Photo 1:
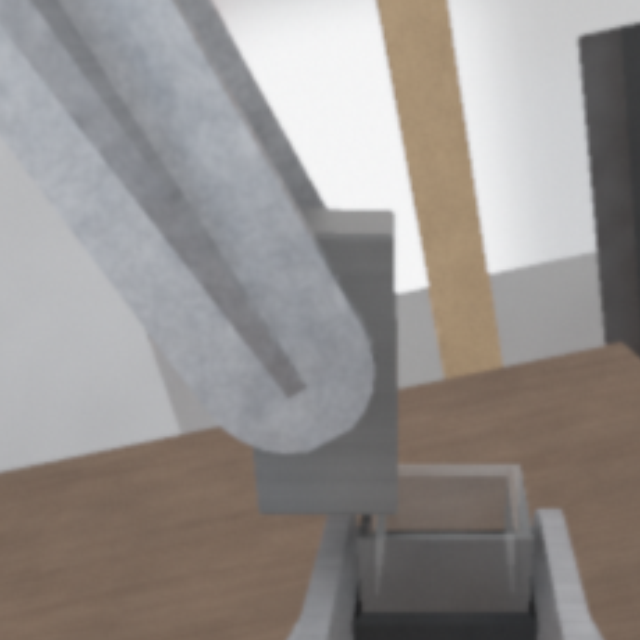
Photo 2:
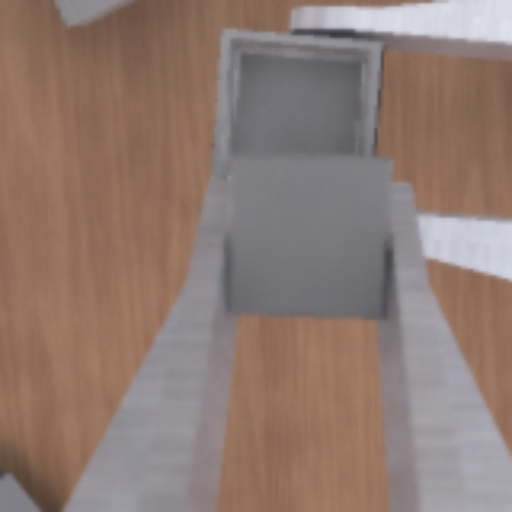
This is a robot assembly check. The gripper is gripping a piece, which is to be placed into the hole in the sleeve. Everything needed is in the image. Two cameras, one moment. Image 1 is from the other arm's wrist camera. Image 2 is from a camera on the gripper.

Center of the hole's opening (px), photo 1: (445, 498)
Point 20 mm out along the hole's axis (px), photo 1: (445, 383)
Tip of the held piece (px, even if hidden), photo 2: (310, 225)
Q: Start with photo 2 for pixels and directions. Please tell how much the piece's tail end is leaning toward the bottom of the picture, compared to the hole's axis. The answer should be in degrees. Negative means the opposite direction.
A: -1.4
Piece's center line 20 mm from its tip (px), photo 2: (309, 230)
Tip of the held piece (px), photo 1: (333, 486)
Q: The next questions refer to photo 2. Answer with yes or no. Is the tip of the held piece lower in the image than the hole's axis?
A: Yes
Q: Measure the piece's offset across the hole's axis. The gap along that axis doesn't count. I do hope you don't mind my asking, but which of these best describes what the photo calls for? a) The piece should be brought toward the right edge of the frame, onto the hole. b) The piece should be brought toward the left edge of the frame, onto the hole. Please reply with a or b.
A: b
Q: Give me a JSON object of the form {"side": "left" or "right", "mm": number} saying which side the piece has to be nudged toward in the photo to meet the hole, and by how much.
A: {"side": "left", "mm": 2.4}
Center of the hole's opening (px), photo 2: (296, 116)
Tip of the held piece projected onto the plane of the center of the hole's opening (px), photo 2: (310, 223)
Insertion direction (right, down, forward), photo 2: [-0.01, -0.09, 1.00]
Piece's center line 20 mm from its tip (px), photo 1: (327, 365)
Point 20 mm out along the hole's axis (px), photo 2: (294, 109)
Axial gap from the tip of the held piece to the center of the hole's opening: 4.1 mm
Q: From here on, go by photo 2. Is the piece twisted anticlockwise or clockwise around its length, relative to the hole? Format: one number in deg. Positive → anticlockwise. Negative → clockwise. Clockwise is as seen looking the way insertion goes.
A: +2.7
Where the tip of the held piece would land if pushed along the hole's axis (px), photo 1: (334, 509)
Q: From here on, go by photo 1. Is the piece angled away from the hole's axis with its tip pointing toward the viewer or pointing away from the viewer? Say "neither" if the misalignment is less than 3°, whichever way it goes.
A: neither
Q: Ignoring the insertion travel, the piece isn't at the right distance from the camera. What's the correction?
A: Move it farther from the camera.
